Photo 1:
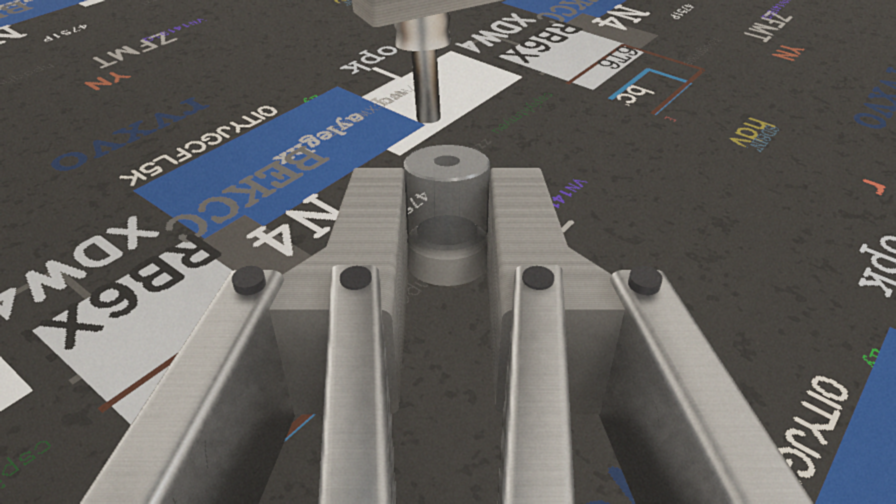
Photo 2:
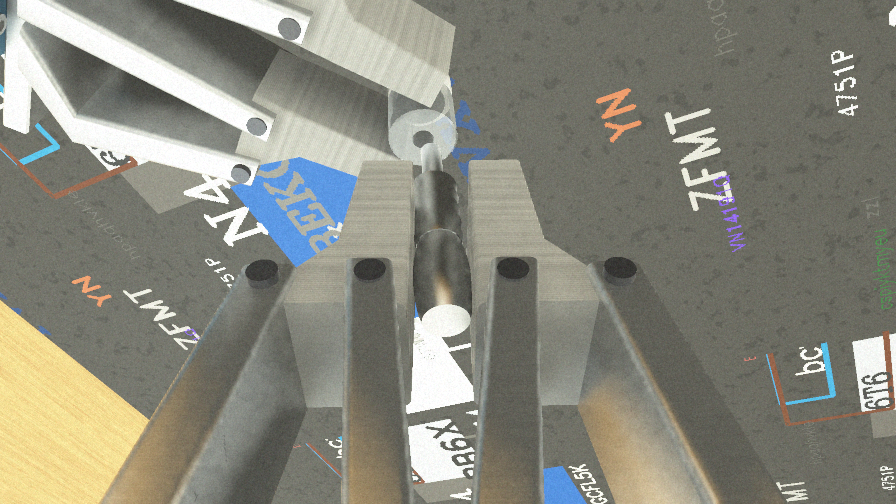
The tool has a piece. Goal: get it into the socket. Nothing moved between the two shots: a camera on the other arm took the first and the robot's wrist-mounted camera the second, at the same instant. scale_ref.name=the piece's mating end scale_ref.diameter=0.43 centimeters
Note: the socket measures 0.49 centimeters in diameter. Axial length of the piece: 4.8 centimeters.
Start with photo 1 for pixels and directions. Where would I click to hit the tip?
(428, 119)
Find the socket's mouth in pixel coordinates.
(446, 160)
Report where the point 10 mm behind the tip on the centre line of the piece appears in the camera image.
(424, 62)
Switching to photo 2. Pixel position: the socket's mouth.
(423, 139)
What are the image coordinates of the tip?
(430, 150)
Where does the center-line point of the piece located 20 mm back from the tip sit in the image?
(436, 210)
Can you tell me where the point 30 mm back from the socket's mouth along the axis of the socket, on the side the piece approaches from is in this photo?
(429, 232)
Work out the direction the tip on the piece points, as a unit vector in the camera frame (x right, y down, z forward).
[-0.07, -0.68, 0.73]
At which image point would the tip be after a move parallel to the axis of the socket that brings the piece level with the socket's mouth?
(428, 128)
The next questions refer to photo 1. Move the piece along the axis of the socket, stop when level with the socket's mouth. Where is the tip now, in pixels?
(429, 160)
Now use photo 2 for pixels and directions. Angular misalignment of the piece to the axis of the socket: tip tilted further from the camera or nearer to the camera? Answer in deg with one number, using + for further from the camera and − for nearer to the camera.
+3
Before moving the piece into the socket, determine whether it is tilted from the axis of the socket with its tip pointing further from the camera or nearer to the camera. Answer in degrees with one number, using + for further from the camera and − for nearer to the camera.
+3
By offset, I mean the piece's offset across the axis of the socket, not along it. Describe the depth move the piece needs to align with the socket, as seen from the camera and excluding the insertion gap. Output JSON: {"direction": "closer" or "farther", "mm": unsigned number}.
{"direction": "farther", "mm": 2.7}
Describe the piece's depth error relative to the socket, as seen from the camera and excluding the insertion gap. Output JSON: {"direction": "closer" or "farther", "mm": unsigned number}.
{"direction": "closer", "mm": 2.7}
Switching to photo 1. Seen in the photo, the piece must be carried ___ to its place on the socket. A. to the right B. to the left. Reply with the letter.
A
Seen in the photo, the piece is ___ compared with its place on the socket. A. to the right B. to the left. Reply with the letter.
B
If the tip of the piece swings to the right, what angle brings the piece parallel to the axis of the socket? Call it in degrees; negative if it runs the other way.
-3
